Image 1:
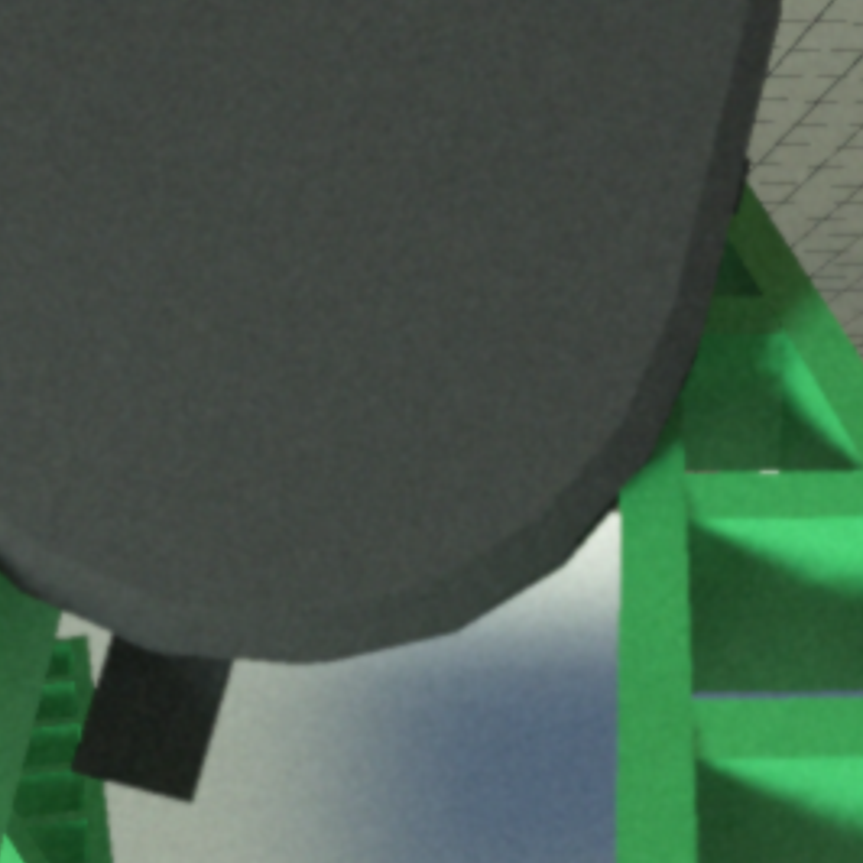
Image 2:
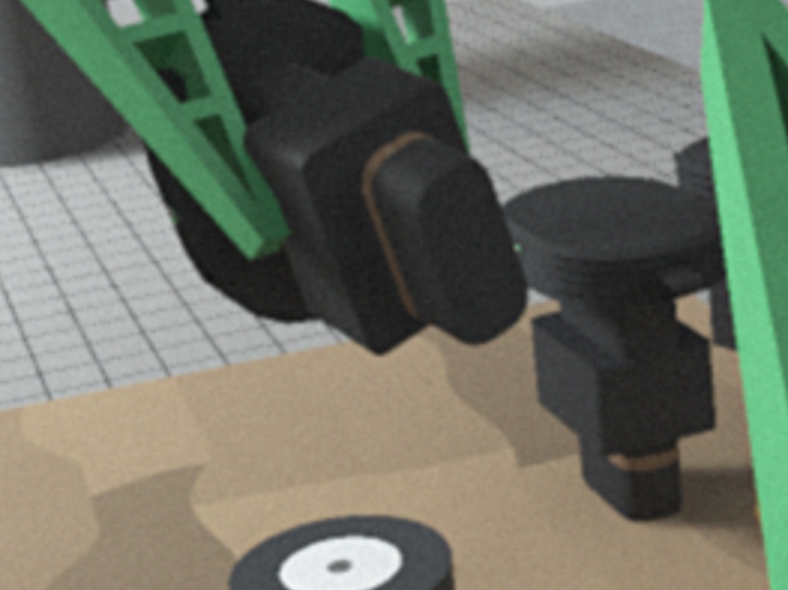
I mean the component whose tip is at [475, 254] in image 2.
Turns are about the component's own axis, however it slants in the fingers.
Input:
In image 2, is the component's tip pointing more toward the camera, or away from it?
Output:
Toward
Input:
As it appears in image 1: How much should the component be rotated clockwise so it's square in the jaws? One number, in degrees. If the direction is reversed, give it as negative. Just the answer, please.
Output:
-15
